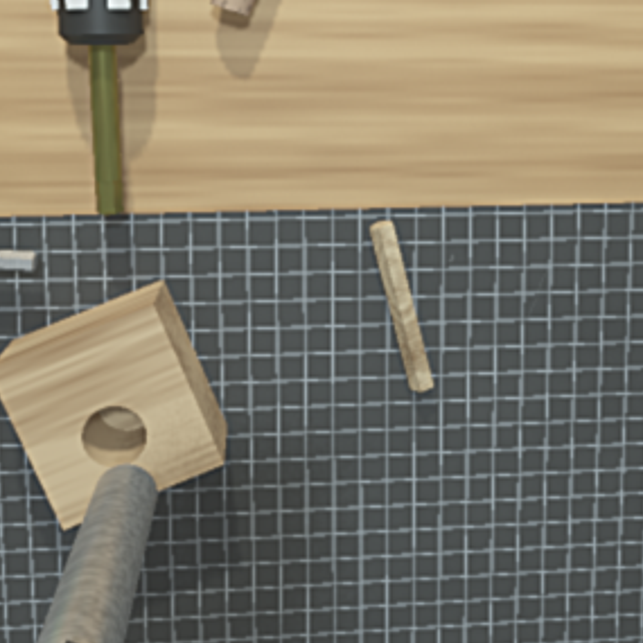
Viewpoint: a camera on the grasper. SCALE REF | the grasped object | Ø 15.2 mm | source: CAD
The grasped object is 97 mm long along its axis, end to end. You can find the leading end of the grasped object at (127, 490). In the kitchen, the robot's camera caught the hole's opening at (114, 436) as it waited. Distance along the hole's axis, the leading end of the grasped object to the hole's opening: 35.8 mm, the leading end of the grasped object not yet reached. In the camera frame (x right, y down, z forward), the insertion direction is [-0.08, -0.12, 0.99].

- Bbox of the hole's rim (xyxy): [81, 405, 147, 467]
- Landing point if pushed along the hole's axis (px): (147, 423)

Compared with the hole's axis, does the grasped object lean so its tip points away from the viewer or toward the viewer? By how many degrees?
0°

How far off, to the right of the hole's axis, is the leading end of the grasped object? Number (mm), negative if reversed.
+7.7

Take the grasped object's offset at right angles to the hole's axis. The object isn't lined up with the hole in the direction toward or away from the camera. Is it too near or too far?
Too near
